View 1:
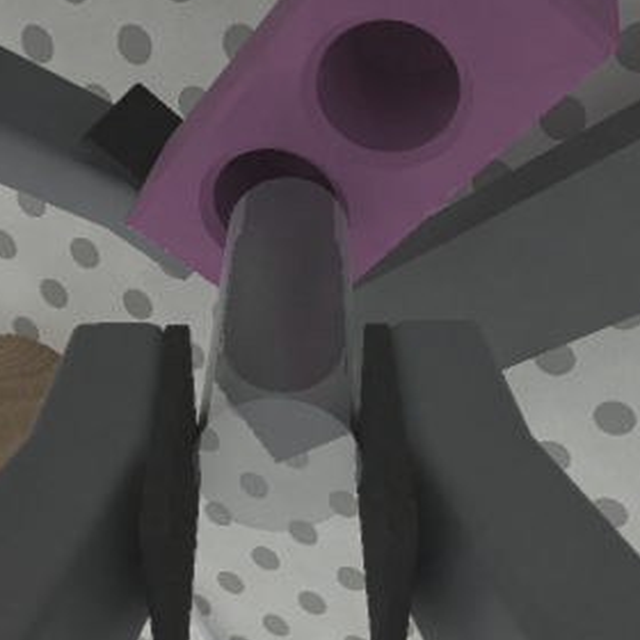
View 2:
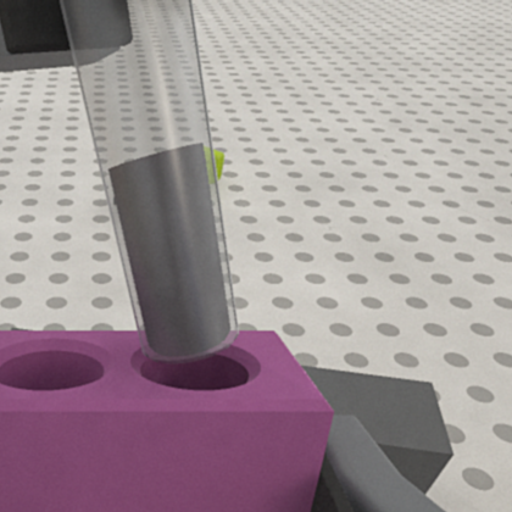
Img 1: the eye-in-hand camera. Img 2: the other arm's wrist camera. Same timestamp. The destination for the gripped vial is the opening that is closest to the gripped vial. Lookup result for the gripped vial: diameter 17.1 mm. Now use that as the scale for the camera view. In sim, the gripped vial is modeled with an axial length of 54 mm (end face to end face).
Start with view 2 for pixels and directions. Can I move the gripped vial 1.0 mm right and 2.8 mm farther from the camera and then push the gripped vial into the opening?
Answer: No. That move goes the wrong way. Tilt the gripped vial's tail end 14 degrees right, pivoting on its tip. Shift the gripped vial 1.0 mm right and 2.8 mm closer to the camera. Then slide it straight in.
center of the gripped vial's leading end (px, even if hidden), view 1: [288, 229]
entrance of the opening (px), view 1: [273, 212]
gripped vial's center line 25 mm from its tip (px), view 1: [284, 318]
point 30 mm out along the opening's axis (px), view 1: [223, 349]
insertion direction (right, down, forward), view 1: [0.21, -0.68, 0.71]
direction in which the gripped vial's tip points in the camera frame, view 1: [0.03, -0.55, 0.83]
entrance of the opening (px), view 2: [194, 362]
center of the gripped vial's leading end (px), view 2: [190, 344]
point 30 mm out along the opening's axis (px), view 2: [211, 171]
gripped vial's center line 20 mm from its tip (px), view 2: [168, 228]
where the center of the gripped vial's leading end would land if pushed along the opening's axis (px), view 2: [189, 355]
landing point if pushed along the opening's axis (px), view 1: [291, 221]
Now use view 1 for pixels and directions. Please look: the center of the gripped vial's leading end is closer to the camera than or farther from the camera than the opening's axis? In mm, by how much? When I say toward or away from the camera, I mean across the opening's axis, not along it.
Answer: 0.5 mm farther
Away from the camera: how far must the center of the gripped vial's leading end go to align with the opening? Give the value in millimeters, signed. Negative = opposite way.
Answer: -0.5
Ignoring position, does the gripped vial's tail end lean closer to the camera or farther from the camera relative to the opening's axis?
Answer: closer
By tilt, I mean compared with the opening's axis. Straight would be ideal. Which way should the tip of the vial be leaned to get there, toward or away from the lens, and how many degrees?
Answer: Toward the lens, 13°
